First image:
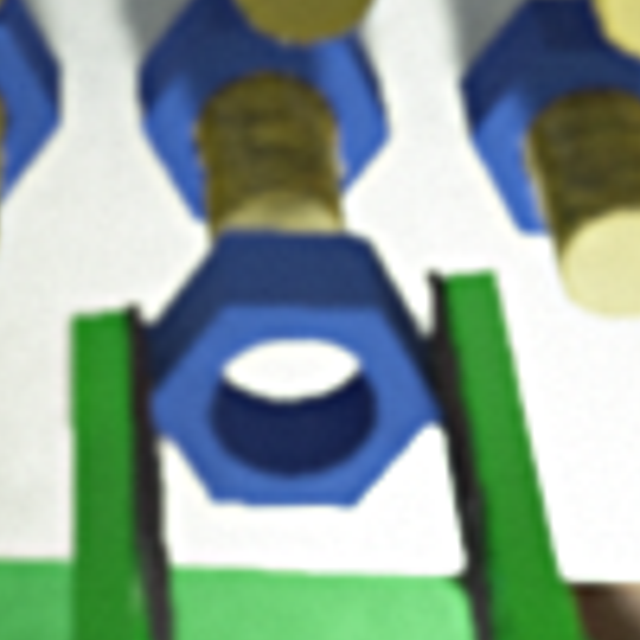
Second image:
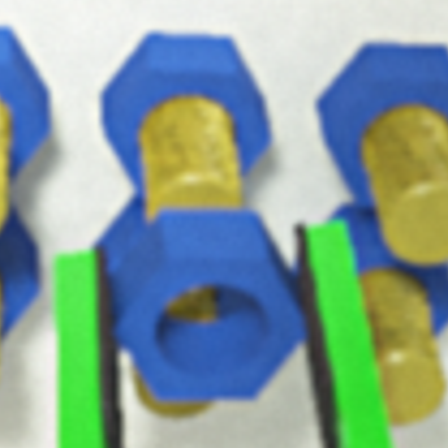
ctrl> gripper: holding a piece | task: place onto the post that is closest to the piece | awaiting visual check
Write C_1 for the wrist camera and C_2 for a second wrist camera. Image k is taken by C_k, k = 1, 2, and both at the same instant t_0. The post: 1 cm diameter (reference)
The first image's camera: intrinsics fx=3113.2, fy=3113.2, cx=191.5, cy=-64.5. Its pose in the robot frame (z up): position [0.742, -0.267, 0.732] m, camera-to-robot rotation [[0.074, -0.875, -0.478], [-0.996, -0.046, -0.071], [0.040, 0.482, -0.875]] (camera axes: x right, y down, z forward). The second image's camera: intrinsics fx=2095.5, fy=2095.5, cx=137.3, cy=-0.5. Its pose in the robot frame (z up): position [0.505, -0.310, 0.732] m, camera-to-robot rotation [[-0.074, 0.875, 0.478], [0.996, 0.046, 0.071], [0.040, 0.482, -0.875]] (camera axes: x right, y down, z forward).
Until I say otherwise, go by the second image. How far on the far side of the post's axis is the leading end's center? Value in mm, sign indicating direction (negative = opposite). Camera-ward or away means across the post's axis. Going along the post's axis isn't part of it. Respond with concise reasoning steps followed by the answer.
The second image: leading end at (203, 278), post at (196, 217)
The first image: leading end at (288, 328), post at (280, 255)
Let g be the gap along the axis, d the offset away from the second image's camera, and s the offset to the right in the second image
s ≈ 0.0 mm
In the second image it looks 5.8 mm out along the axis: 0.57 g + 0.82 d = 5.8
In the first image it looks 4.7 mm out along the axis: 0.57 g - 0.82 d = 4.7
Solving: g = 9.2 mm, d = 0.7 mm
Final answer: 0.7

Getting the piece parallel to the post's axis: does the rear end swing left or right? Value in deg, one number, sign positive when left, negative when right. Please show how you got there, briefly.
Leading end at (203, 278)
10 mm back along its center line: (213, 341)
If it were straight, that would be at (210, 343)
The difference has a component of 3.3 px right
At about 10.9 px/mm, that's 3.3 / 10.9 = 0.3 mm
Its rear end leans asin(0.3 / 10) = 2° that way, so its leading end points left
Final answer: 2

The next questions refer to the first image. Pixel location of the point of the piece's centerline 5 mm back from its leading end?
(291, 377)

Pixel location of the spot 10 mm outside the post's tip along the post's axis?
(290, 344)

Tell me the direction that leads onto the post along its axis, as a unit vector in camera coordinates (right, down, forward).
[-0.04, -0.48, 0.88]

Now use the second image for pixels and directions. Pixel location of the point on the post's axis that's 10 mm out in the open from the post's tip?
(203, 277)

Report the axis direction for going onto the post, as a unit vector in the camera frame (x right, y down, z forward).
[-0.04, -0.48, 0.88]

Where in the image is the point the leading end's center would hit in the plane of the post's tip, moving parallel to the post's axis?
(197, 223)

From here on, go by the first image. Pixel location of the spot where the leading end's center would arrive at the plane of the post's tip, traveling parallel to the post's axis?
(279, 247)
